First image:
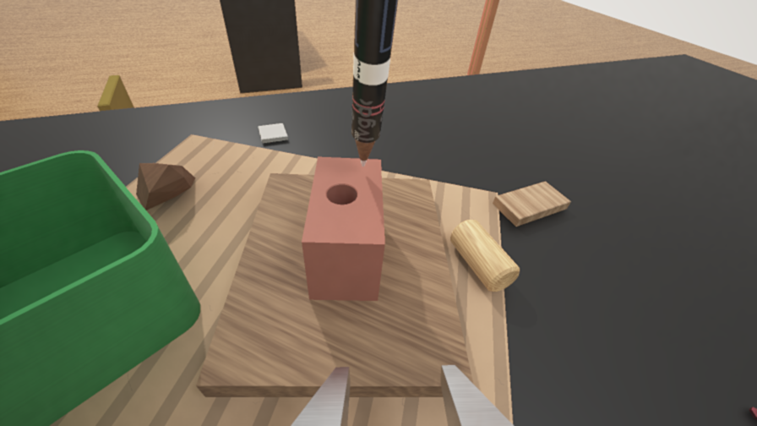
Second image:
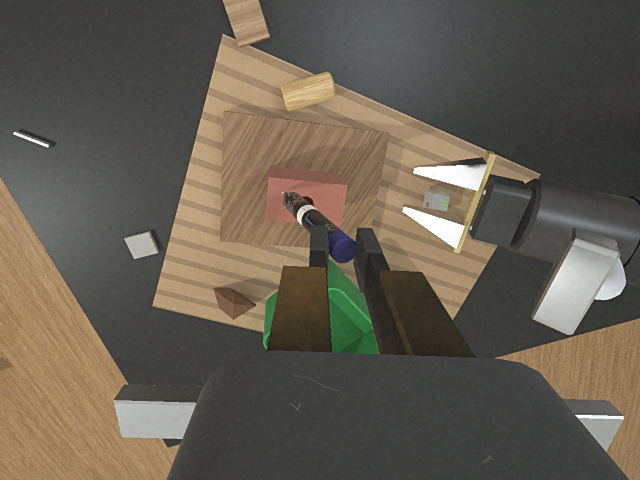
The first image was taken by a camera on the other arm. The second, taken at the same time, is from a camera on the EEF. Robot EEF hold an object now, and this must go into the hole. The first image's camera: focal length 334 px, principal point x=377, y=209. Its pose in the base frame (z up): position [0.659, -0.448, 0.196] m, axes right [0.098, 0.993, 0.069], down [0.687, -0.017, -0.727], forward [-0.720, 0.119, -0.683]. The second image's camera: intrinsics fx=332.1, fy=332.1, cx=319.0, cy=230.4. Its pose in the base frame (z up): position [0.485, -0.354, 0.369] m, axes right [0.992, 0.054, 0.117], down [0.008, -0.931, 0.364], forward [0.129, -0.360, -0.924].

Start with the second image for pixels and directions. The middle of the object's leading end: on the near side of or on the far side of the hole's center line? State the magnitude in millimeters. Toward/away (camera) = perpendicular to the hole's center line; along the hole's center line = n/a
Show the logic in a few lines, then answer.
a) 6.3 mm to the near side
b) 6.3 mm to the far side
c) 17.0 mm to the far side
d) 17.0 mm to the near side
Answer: The second image: leading end at x=283, y=192, hole at x=304, y=205
The first image: leading end at x=363, y=165, hole at x=342, y=193
Let g be the gap along the axis, d the offset away from the second image's camera, and s the offset to the right in the second image
s ≈ -17.8 mm
In the second image it looks -16.3 mm out along the axis: 0.3 g + 0.95 d + 0.09 s = -16.3
In the first image it looks 17.3 mm out along the axis: 0.76 g - 0.13 d - 0.64 s = 17.3
Solving: g = 4.9 mm, d = -17.0 mm
=> d

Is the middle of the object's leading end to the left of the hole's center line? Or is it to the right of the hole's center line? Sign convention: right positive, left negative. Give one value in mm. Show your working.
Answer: Leading end at x=283, y=192, hole at x=304, y=205
Gap along the axis ≈ 4.8 mm
Pushed straight in, it lands at x=283, y=191
Its miss has a component of 19.1 px left
Scale that way ≈ 1.07 px/mm
Offset = 19.1 / 1.07 = 17.9 mm
=> -17.9

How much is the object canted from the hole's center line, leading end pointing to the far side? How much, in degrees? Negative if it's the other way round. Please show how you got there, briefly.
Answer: Leading end at x=283, y=192
50 mm back along its center line: x=300, y=209
If it were straight, that would be at x=284, y=209
The difference has a component of 3.0 px to the far side
At about 1.23 px/mm, that's 3.0 / 1.23 = 2.4 mm
Its rear end leans asin(2.4 / 50) = 3° that way, so its leading end points to the near side
=> -3

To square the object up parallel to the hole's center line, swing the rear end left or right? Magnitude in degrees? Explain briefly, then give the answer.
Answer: Leading end at x=283, y=192
50 mm back along its center line: x=300, y=209
If it were straight, that would be at x=284, y=209
The difference has a component of 16.1 px right
At about 1.29 px/mm, that's 16.1 / 1.29 = 12.5 mm
Its rear end leans asin(12.5 / 50) = 14° that way, so its leading end points left
=> 14° left
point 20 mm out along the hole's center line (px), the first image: x=341, y=165
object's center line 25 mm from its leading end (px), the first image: x=365, y=137
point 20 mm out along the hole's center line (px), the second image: x=306, y=212
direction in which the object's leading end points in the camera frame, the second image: [-0.36, -0.36, 0.86]
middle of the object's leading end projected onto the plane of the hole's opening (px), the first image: x=362, y=172

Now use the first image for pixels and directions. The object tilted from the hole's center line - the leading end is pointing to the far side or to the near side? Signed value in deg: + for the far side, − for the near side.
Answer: 15

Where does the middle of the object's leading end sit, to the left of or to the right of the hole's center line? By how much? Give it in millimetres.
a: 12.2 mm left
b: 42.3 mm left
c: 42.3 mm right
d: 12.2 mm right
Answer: d

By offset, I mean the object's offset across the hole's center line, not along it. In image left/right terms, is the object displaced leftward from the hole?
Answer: No
